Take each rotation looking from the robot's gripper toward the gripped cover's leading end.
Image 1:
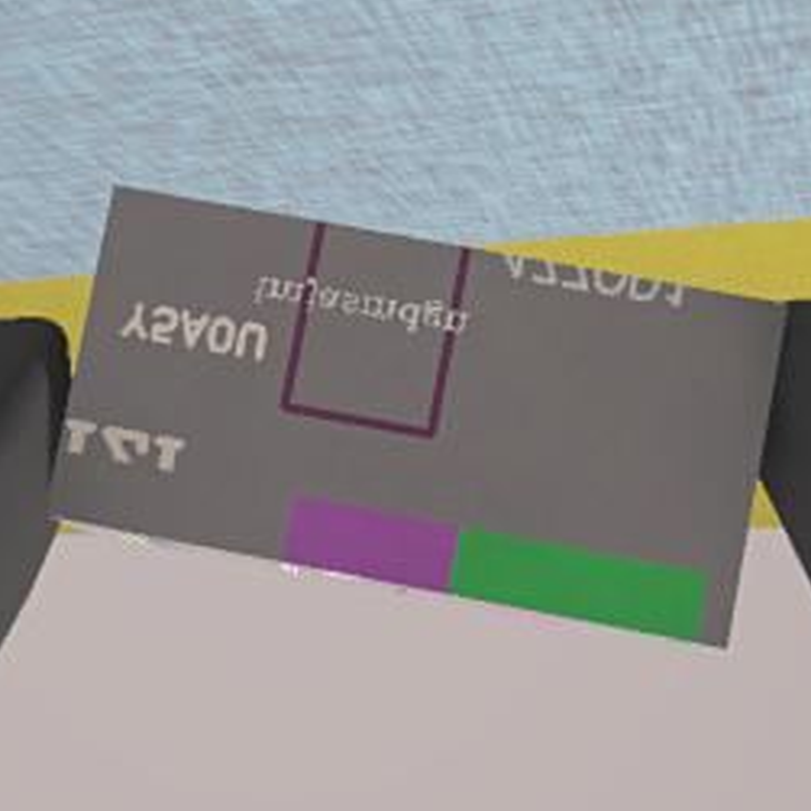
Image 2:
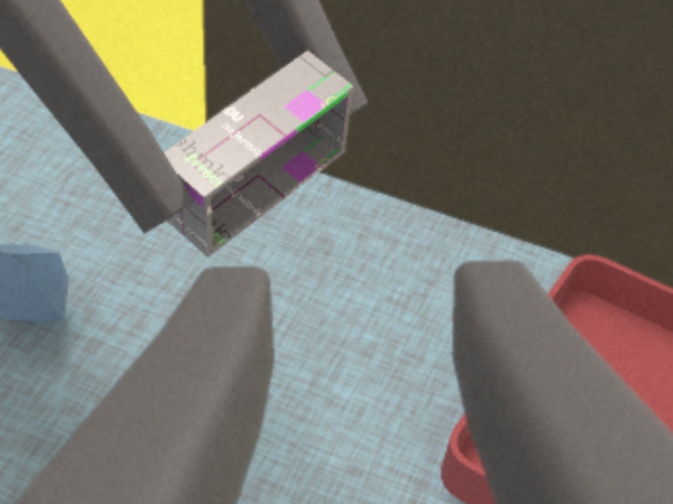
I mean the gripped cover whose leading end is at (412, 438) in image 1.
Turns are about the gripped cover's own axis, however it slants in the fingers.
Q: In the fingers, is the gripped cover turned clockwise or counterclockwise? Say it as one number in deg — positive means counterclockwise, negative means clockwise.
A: -12
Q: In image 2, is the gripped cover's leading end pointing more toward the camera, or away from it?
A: toward
